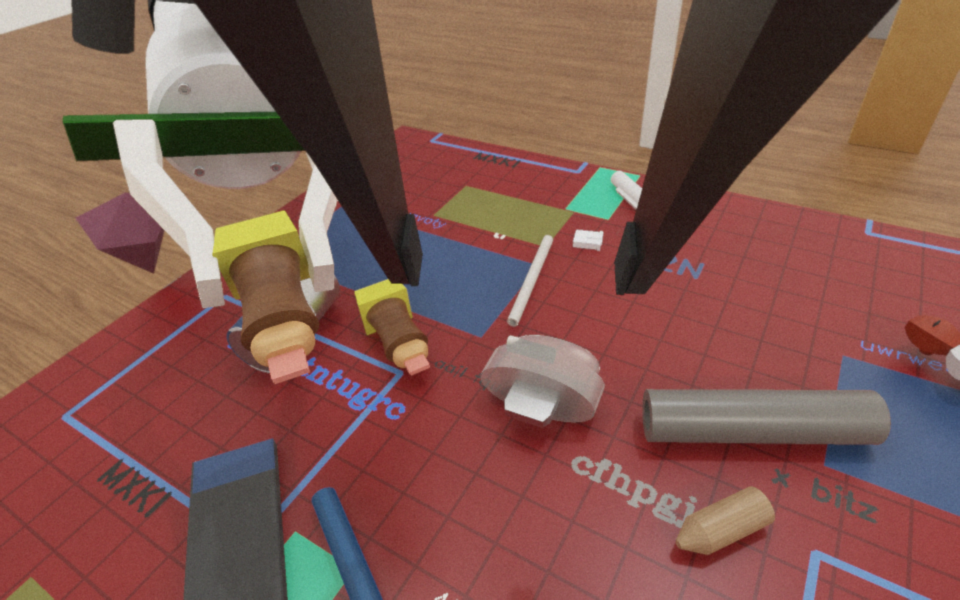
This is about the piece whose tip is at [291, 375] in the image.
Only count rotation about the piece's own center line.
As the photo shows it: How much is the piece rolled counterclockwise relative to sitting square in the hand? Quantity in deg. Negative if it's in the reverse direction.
12

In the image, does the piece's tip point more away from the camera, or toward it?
Toward

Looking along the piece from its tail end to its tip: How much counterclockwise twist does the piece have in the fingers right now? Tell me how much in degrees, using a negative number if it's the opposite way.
-12
